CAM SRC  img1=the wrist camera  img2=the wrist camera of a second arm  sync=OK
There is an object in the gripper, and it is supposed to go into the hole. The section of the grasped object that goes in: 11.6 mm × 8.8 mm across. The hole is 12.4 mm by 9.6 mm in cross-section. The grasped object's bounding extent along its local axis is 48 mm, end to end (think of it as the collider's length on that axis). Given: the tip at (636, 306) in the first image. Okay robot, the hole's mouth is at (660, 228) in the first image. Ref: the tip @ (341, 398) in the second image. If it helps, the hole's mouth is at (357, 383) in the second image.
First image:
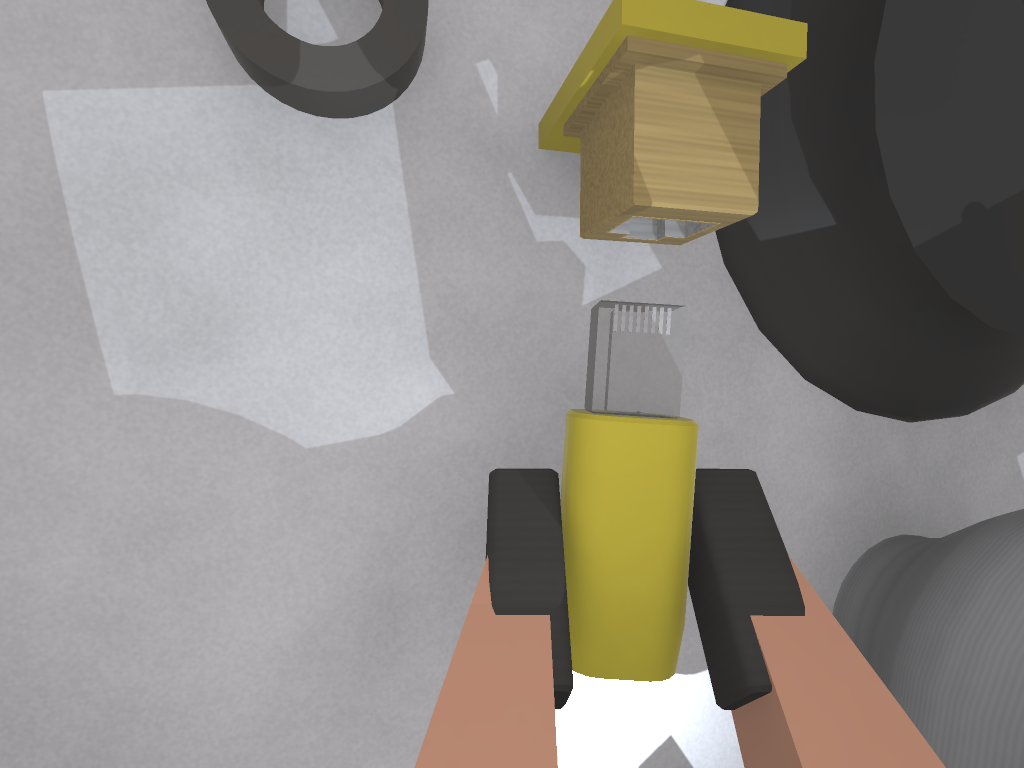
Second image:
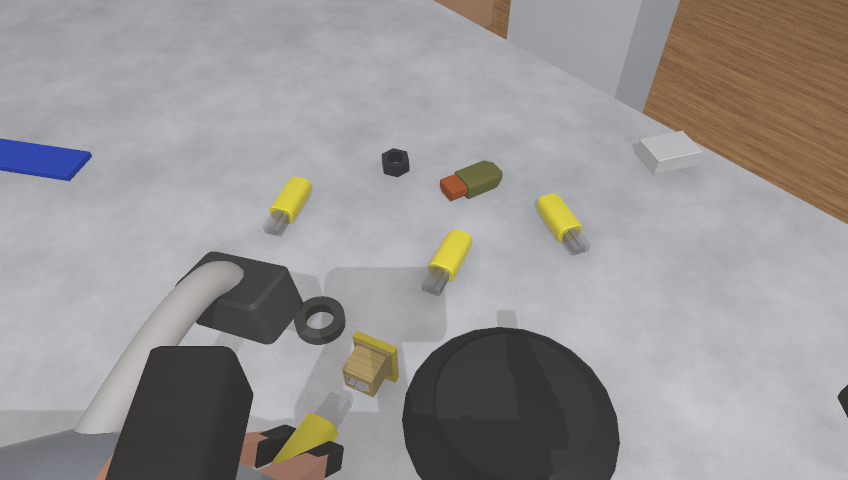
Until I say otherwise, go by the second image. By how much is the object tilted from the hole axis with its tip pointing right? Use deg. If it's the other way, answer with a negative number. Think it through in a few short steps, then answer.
Tip at (341, 398)
30 mm back along its center line: (305, 449)
If it were straight, that would be at (309, 451)
The difference has a component of 4.5 px left
At about 2.11 px/mm, that's 4.5 / 2.11 = 2.1 mm
Its back end leans asin(2.1 / 30) = 4° that way, so its tip points right
Final answer: 4

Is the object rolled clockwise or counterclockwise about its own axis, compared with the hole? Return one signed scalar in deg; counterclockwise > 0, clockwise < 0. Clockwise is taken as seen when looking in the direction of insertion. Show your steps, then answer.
Across its tip, its midline runs from (332, 395) to (350, 402)
Matched to the hole, that would run from (331, 393) to (350, 404)
So it's rolled about 14° counterclockwise
Final answer: 14

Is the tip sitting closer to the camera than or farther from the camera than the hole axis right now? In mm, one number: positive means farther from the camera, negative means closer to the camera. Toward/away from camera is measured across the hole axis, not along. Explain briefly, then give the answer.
The second image: tip at (341, 398), hole at (357, 383)
The first image: tip at (636, 306), hole at (660, 228)
Let g be the gap along the axis, d the offset away from the second image's camera, and s the offset to the right in the second image
s ≈ -3.1 mm
In the second image it looks 10.5 mm out along the axis: 0.92 g + 0.38 d = 10.5
In the first image it looks -3.0 mm across the axis (right is positive): -0.77 d + 0.64 s = -3.0
Solving: g = 10.9 mm, d = 1.3 mm
Final answer: 1.3
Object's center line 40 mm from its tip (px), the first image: (617, 593)
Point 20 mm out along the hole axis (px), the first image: (658, 372)
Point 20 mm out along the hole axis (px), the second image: (337, 416)
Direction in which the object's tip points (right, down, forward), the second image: [0.49, -0.64, 0.59]
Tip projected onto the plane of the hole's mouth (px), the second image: (352, 381)
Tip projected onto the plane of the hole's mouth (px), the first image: (637, 226)
